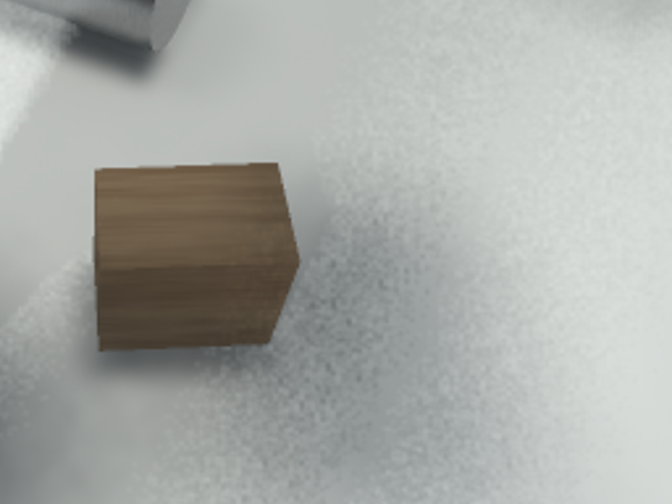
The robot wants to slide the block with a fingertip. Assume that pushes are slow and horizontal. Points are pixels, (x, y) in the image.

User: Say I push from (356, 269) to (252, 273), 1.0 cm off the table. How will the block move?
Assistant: It slides along with almost no turn.
